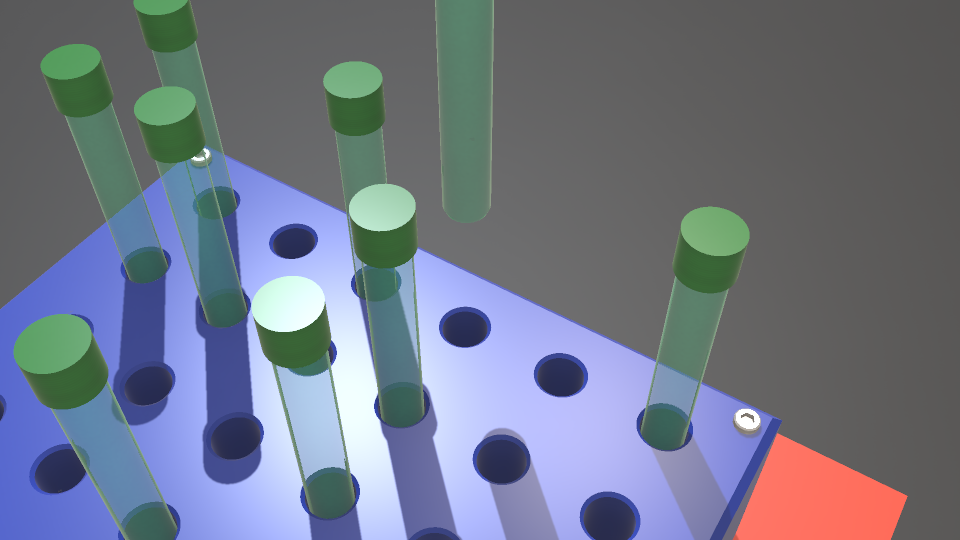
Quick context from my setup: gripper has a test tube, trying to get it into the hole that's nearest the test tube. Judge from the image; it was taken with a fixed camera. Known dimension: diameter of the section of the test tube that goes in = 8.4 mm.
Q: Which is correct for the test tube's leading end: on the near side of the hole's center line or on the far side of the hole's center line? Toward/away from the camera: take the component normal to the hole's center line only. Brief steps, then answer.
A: Bottom at [466, 207], hole at [465, 326]
Gap along the axis ≈ 37.4 mm
Pushed straight in, it lands at [468, 338]
Its miss has a component of 12.0 px to the near side
Scale that way ≈ 3.93 px/mm
Offset = 12.0 / 3.93 = 3.1 mm
So: Near side
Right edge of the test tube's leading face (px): [488, 207]
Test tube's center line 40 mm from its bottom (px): [464, 10]
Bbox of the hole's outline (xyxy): [442, 309, 487, 344]
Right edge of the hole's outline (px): [487, 326]
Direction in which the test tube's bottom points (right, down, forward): [0.00, 0.66, 0.75]
